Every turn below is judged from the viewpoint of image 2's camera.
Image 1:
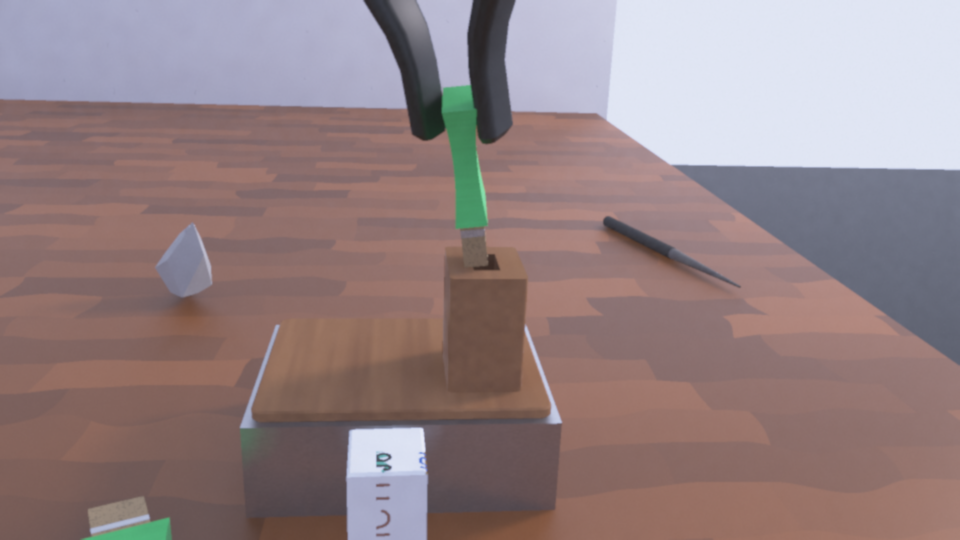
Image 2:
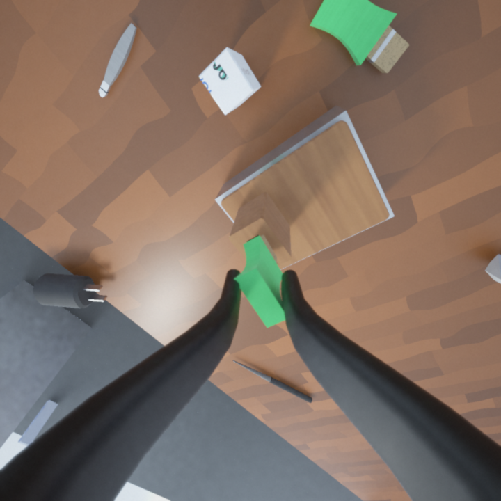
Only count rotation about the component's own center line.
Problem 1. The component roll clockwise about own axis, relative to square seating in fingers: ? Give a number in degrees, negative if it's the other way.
-31
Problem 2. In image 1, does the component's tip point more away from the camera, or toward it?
away
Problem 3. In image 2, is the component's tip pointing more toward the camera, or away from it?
away
